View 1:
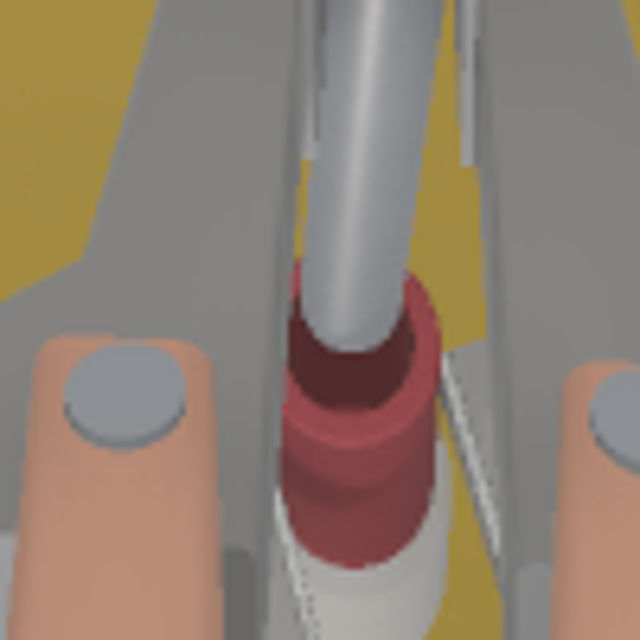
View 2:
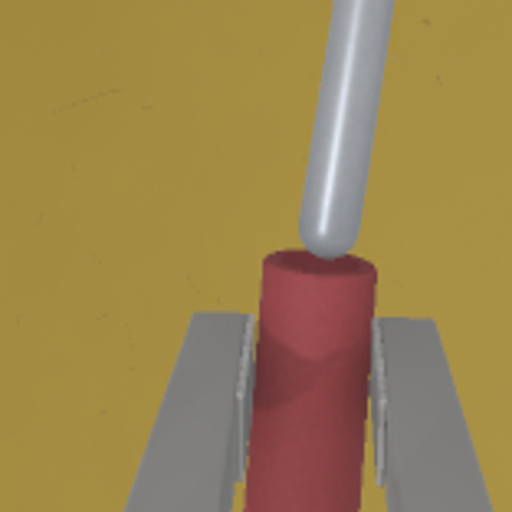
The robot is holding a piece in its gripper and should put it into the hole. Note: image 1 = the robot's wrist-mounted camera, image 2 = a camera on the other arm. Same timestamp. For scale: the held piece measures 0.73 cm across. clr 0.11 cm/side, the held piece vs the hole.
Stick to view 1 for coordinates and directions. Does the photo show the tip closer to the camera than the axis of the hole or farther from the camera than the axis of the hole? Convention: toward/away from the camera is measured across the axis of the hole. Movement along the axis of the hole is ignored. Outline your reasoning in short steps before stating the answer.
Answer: View 1: tip at [348, 316], hole at [348, 339]
View 2: tip at [324, 257], hole at [320, 262]
Let g be the gap along the axis, d the offset away from view 1's camera, and s the offset to the right in view 1
s ≈ 0.0 mm
In view 1 it looks 1.4 mm out along the axis: 0.32 g + 0.95 d = 1.4
In view 2 it looks 0.5 mm out along the axis: 0.97 g + 0.22 d - 0.06 s = 0.5
Solving: g = 0.2 mm, d = 1.4 mm
=> Farther

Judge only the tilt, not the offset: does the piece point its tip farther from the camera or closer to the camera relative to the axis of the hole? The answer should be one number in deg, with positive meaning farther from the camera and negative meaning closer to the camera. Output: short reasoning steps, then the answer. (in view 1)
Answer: If it were straight, the piece would be seen about 19° from end-on
It's seen about 24° from end-on
Its back end leans 24 - 19 = 5° farther from the camera, so its tip points closer to the camera
=> -5

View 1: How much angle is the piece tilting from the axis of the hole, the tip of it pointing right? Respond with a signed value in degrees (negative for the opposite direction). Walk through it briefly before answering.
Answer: Tip at [348, 316]
30 mm back along its center line: [372, 98]
If it were straight, that would be at [343, 136]
The difference has a component of 30.1 px right
At about 15.81 px/mm, that's 30.1 / 15.81 = 1.9 mm
Its back end leans asin(1.9 / 30) = 4° that way, so its tip points left
=> -4
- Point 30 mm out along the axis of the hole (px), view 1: [344, 161]
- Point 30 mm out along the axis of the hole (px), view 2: [339, 4]
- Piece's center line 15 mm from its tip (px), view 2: [344, 130]
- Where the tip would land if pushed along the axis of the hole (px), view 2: [323, 259]
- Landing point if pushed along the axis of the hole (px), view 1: [348, 318]
